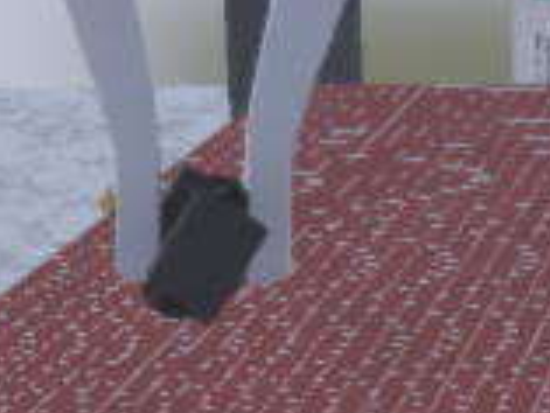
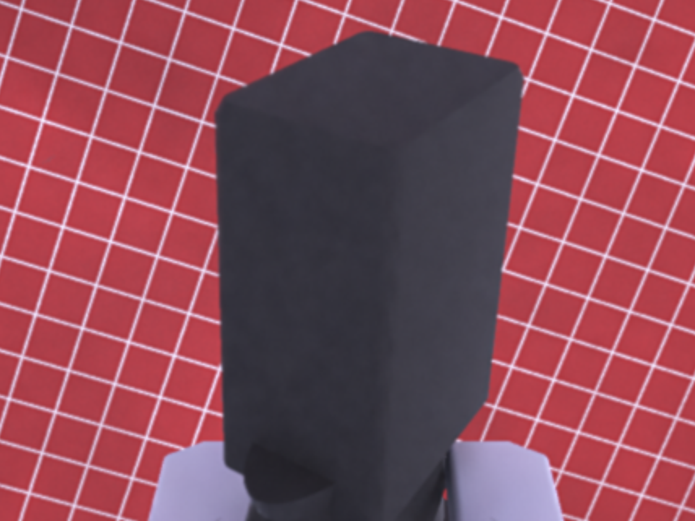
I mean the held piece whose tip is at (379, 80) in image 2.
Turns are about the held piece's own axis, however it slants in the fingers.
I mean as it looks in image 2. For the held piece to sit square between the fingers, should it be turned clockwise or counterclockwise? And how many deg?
Counterclockwise, 32 degrees

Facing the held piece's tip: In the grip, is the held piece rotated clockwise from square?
Yes

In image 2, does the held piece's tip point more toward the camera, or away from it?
Toward

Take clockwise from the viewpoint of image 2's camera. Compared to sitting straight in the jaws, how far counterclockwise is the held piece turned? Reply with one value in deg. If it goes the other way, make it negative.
-32

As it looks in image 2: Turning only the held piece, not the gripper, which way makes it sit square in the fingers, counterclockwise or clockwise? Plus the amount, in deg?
Counterclockwise, 32 degrees
